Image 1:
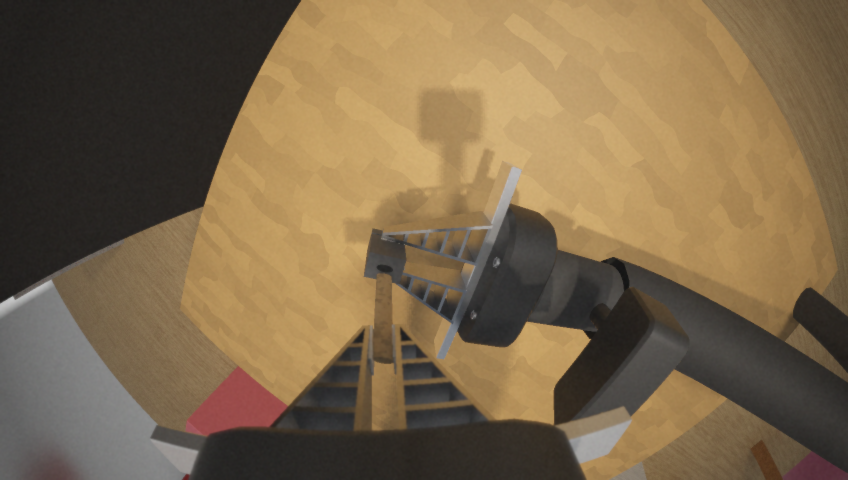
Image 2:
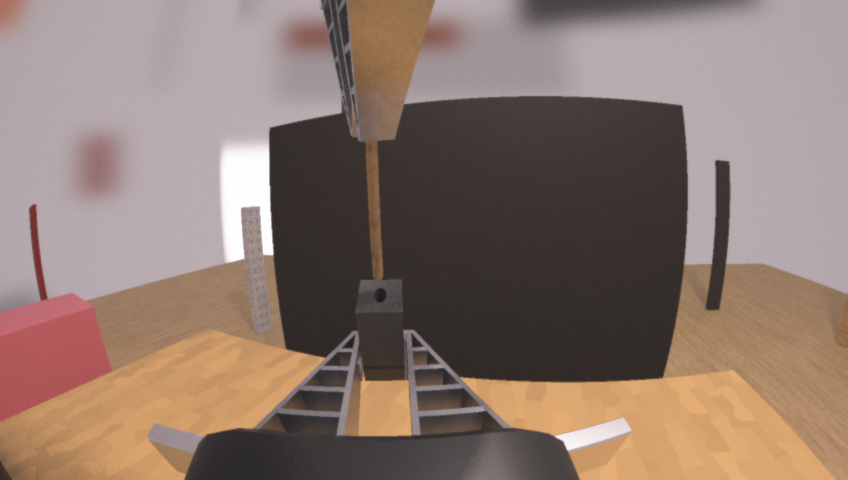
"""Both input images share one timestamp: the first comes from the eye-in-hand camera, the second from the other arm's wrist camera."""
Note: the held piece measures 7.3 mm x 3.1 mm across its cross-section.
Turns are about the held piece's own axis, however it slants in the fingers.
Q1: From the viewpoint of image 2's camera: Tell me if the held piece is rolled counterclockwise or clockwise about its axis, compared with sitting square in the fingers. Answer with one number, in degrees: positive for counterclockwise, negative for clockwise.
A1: -17
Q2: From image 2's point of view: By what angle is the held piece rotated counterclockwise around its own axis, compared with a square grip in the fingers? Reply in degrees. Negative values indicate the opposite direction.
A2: -17
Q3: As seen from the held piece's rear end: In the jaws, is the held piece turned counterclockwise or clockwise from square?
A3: clockwise
